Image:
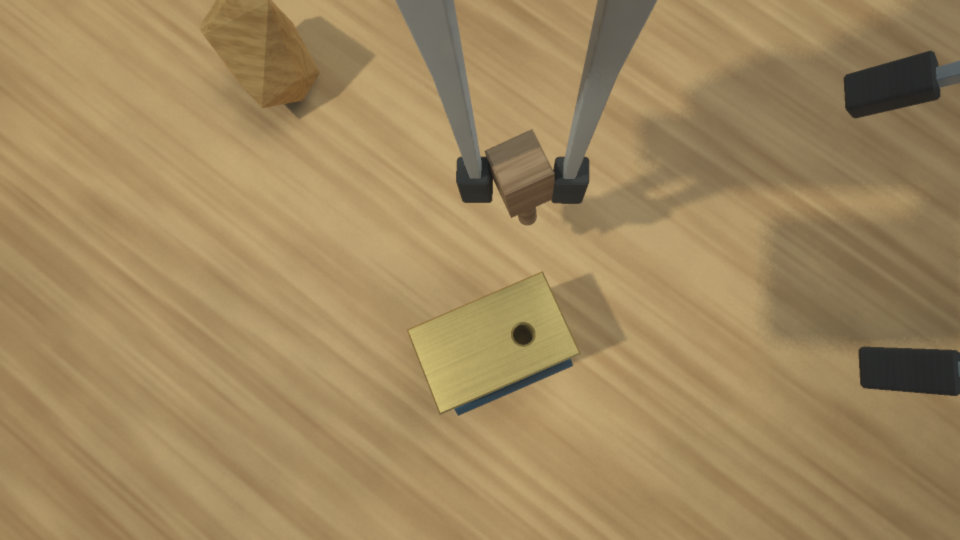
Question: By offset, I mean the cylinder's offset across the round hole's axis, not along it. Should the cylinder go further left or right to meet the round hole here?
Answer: left
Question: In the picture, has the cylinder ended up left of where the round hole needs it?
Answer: No
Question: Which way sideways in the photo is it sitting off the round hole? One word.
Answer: right
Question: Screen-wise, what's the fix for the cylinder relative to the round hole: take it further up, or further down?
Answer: Take it further down on the screen.
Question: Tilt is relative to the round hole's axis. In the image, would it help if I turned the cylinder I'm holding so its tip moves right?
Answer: No
